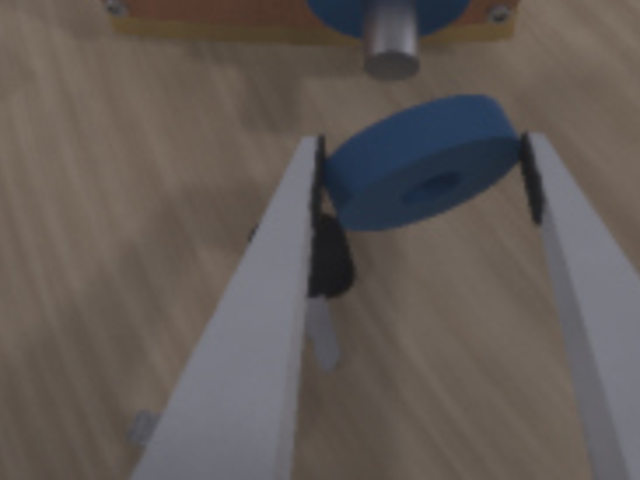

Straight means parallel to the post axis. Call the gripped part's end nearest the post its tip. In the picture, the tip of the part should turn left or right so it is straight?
right
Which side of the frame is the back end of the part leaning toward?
Right
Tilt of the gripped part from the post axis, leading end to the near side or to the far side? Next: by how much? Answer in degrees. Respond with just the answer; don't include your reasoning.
Near side, 6°
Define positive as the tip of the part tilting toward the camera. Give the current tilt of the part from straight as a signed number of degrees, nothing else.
6
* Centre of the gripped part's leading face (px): (412, 145)
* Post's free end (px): (391, 67)
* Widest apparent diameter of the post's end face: 57 px
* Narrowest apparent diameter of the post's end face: 31 px
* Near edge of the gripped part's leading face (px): (415, 104)
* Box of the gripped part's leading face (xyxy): [320, 93, 500, 190]
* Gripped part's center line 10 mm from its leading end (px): (432, 186)
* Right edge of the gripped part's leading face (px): (500, 111)
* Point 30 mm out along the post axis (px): (396, 189)
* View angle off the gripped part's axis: 69°
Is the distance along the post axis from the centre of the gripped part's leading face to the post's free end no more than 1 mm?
No
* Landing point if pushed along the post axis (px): (408, 75)
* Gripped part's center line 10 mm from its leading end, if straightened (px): (414, 188)
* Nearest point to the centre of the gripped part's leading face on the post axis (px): (394, 137)
